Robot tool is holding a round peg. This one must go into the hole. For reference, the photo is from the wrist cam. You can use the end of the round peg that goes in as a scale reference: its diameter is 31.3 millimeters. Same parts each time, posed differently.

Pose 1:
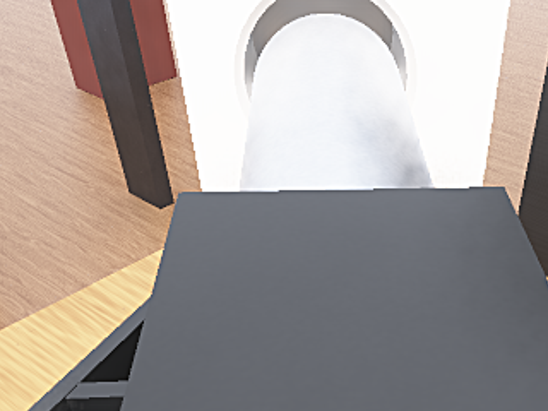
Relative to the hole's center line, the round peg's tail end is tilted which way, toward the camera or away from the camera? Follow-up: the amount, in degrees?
0°
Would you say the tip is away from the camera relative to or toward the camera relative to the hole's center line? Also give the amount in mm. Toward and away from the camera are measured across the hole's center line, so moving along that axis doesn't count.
0.0 mm
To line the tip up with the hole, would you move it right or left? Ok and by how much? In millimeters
0.0 mm
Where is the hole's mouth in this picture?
(326, 82)

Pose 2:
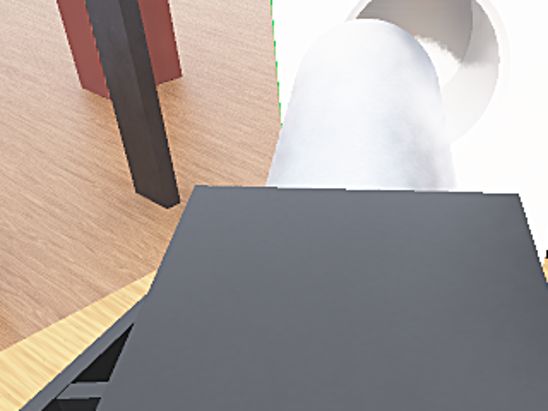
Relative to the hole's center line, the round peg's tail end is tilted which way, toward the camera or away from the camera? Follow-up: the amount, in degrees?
Toward, 2°
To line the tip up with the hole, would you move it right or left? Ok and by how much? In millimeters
Right, 12.4 mm
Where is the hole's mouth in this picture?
(420, 77)

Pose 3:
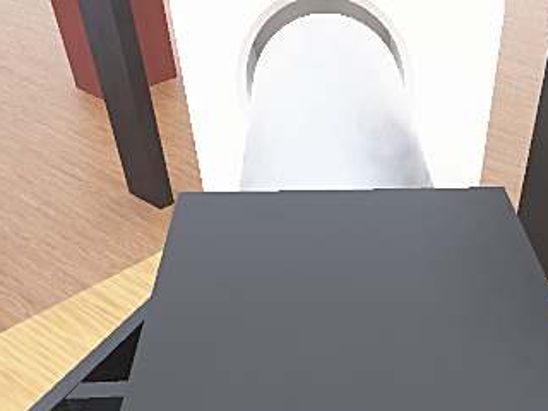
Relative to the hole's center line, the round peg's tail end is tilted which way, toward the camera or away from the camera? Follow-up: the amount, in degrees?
0°
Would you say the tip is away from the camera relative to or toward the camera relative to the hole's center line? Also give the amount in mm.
Toward, 2.7 mm
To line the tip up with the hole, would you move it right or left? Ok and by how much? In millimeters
Left, 0.2 mm
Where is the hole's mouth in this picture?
(326, 90)

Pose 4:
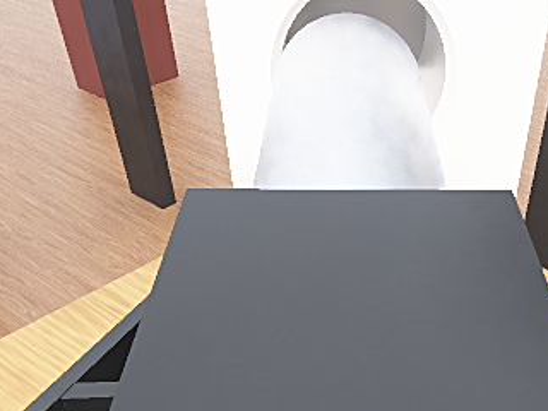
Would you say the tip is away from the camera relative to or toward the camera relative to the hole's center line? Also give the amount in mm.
Away, 0.9 mm
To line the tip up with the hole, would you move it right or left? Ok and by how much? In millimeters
Right, 3.9 mm
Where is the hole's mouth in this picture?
(364, 79)

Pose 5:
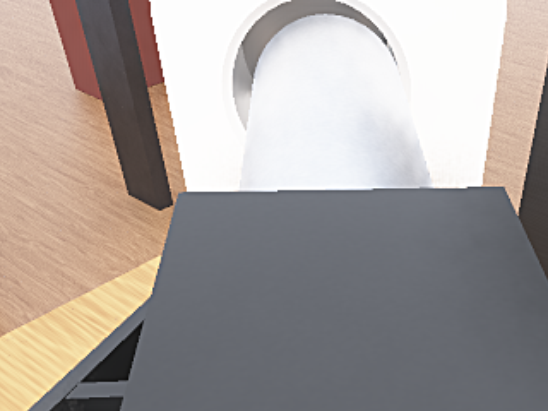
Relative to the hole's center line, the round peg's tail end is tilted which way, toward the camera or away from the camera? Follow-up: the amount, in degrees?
0°
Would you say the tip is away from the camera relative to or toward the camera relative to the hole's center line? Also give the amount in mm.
Toward, 0.5 mm
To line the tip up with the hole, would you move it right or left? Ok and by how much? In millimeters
Left, 2.1 mm
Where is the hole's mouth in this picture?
(317, 97)

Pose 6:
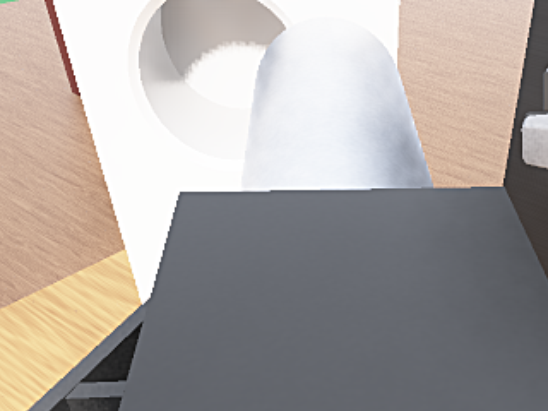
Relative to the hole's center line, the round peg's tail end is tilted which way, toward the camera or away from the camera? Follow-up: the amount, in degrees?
0°
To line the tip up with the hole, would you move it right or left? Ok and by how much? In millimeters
Left, 22.7 mm
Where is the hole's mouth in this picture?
(223, 83)

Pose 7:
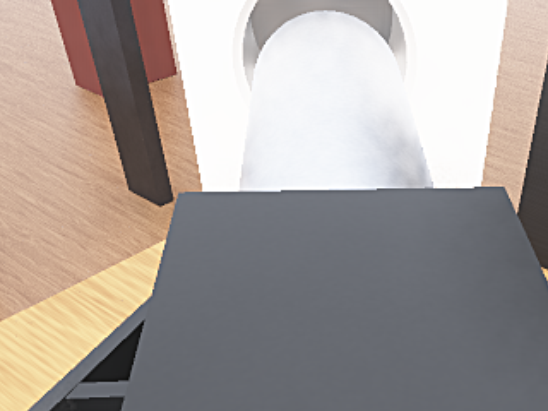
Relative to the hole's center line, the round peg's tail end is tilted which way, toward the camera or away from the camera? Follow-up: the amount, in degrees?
0°
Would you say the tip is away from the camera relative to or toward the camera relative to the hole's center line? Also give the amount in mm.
Away, 2.4 mm
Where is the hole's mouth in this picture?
(326, 65)

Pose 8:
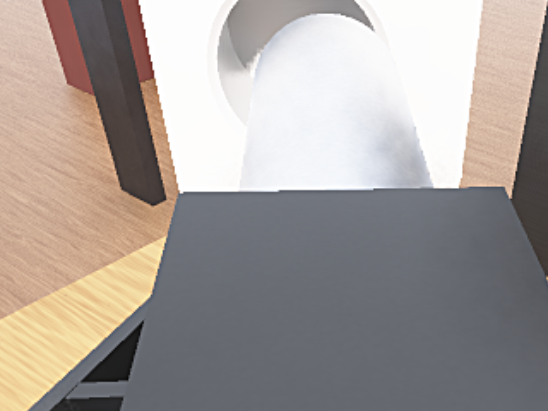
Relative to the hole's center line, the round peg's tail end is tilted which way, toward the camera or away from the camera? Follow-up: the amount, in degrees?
0°
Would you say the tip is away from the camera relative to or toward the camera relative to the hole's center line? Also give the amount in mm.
Away, 1.6 mm
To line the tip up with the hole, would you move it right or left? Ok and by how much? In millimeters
Left, 5.4 mm
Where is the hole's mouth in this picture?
(301, 74)
